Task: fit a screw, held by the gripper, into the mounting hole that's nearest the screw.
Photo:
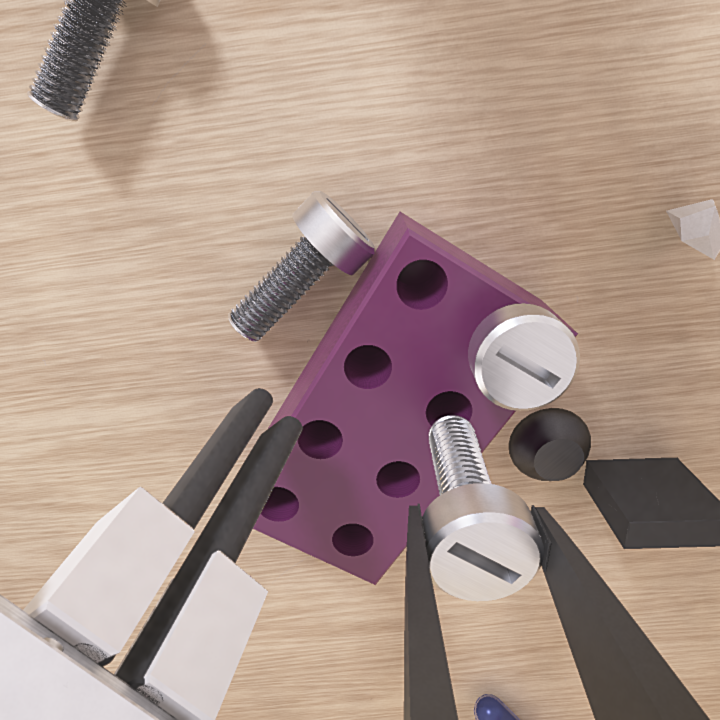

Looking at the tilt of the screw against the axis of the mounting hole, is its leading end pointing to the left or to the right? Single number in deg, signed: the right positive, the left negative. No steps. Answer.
1

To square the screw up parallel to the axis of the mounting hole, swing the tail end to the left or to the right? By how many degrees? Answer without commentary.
1° right

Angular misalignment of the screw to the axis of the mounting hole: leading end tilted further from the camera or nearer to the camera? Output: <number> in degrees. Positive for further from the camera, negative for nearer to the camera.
-3

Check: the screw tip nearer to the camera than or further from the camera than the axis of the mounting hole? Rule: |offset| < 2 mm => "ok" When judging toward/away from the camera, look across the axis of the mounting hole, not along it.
Further

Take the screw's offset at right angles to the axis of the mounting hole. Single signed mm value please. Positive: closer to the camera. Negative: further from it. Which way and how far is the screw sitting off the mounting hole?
-6.1
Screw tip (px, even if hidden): (450, 433)
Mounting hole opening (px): (449, 412)
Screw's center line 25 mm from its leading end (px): (460, 469)
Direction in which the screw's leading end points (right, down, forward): [0.01, -0.44, 0.90]
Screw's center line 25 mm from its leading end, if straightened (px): (460, 466)
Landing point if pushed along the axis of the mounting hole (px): (448, 424)
